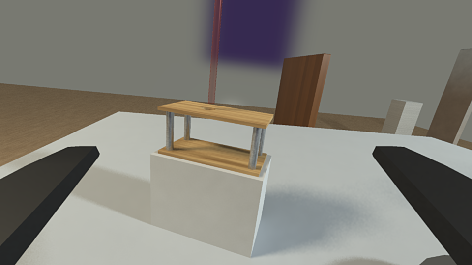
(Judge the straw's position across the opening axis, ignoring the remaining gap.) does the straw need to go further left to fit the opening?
yes
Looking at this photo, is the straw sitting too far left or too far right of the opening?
It's sitting too far right.
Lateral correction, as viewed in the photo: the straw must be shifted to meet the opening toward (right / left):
Left
